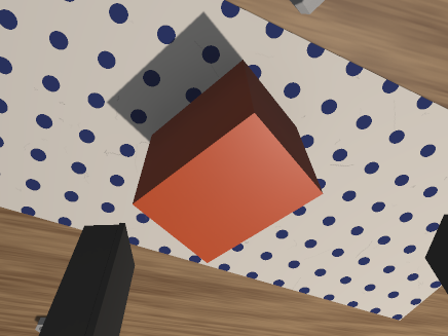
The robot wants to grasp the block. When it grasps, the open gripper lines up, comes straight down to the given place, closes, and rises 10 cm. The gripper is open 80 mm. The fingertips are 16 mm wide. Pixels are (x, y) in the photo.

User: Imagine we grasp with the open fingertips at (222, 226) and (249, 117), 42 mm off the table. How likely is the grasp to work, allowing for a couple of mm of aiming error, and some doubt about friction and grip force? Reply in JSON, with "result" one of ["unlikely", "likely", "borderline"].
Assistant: {"result": "unlikely"}
